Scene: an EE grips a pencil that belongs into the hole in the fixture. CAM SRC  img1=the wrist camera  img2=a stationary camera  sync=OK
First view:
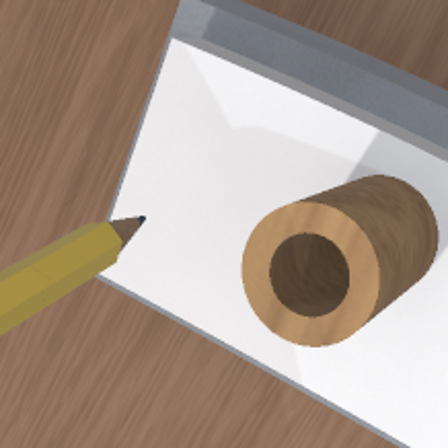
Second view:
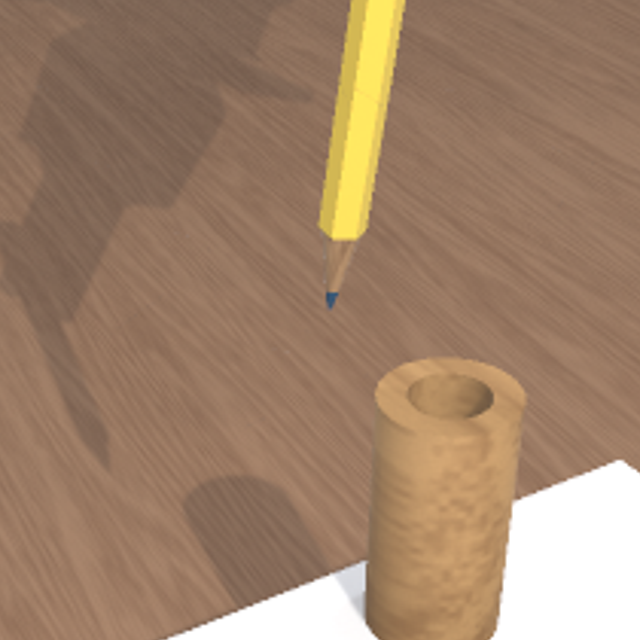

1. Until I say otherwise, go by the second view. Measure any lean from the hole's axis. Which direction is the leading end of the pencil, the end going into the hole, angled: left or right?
left

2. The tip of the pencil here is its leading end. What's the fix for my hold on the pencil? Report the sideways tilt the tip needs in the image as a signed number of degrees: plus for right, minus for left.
6°

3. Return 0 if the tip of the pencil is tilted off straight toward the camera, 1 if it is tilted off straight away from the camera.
1

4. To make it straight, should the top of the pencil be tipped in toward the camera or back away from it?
It should be tipped 4 degrees back away from the camera.

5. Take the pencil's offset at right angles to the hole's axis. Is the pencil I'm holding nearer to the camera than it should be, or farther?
It's nearer than it should be.

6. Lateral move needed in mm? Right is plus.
21.1 mm

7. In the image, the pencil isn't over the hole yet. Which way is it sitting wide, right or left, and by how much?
Left, 21.1 mm
